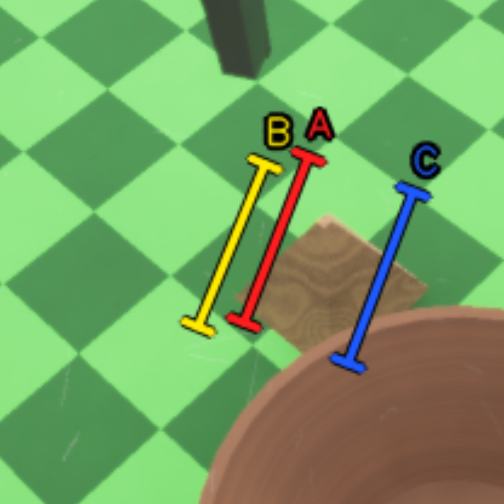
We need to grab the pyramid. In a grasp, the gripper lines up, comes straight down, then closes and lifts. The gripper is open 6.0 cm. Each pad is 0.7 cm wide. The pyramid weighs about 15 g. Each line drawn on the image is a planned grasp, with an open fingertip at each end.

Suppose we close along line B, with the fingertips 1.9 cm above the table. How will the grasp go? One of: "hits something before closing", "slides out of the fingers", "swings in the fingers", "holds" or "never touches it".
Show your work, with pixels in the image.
Open fingertips: (198, 326) and (265, 164)
Way in: clear.
Between the pads: nothing. They close 1.0 cm to the side of it.
Answer: never touches it
